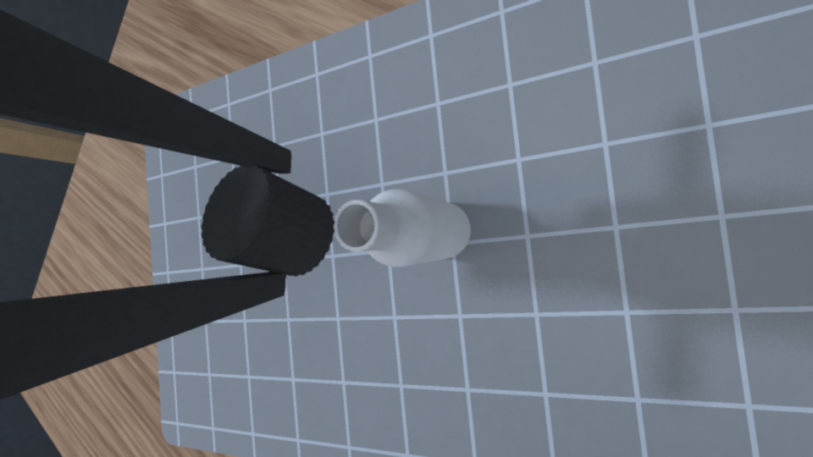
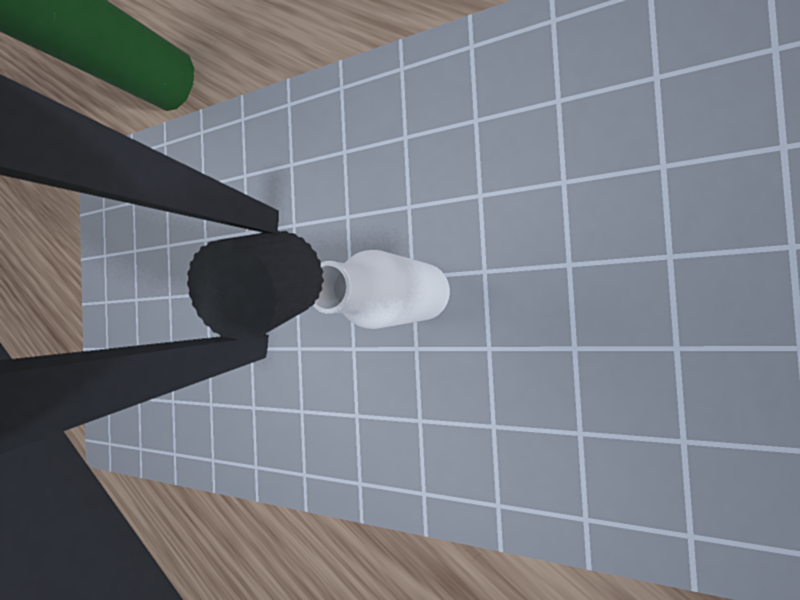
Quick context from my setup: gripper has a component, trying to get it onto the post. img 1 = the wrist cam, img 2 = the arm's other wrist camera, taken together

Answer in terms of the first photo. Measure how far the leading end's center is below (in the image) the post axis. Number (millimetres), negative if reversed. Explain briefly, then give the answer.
Leading end at [301, 234], post at [355, 225]
Gap along the axis ≈ 27.8 mm
Pushed straight on, it lands at [349, 235]
Its miss has a component of 9.7 px toward the bottom of the picture
Scale that way ≈ 2.59 px/mm
Offset = 9.7 / 2.59 = 3.7 mm
=> +3.7
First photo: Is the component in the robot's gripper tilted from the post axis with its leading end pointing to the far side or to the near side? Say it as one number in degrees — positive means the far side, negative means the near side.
-7
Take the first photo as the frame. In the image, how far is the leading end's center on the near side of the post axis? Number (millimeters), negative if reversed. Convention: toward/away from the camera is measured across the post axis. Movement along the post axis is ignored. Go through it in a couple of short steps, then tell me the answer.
The first photo: leading end at [301, 234], post at [355, 225]
The second photo: leading end at [285, 273], post at [327, 287]
Let g be the gap along the axis, d the offset away from the first photo's camera, and s the offset downward in the first photo
s ≈ 3.7 mm
In the first photo it looks 16.5 mm out along the axis: 0.52 g + 0.85 d - 0.02 s = 16.5
In the second photo it looks 13.1 mm out along the axis: 0.55 g - 0.83 d - 0.03 s = 13.1
Solving: g = 27.8 mm, d = 2.5 mm
=> -2.5
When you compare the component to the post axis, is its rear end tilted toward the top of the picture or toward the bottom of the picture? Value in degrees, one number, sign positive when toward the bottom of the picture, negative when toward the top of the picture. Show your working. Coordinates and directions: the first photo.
Leading end at [301, 234]
20 mm back along its center line: [247, 215]
If it were straight, that would be at [251, 234]
The difference has a component of 18.7 px toward the top of the picture
At about 3.74 px/mm, that's 18.7 / 3.74 = 5.0 mm
Its rear end leans asin(5.0 / 20) = 14° that way, so its leading end points toward the bottom of the picture
=> -14
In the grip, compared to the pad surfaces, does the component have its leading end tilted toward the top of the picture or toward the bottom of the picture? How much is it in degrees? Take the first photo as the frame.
Down, 14°
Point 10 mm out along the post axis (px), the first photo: [340, 224]
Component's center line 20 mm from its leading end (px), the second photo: [242, 288]
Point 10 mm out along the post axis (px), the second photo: [311, 286]
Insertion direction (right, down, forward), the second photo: [0.39, 0.01, 0.92]
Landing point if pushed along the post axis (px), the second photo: [333, 277]
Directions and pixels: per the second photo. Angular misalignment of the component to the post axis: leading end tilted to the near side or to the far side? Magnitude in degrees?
Far side, 7°
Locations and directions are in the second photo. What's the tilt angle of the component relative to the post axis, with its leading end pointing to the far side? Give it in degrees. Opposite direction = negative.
+7
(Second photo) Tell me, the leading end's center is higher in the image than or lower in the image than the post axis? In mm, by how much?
Higher, 3.7 mm
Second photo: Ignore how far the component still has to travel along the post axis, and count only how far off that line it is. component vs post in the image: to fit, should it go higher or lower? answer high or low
low
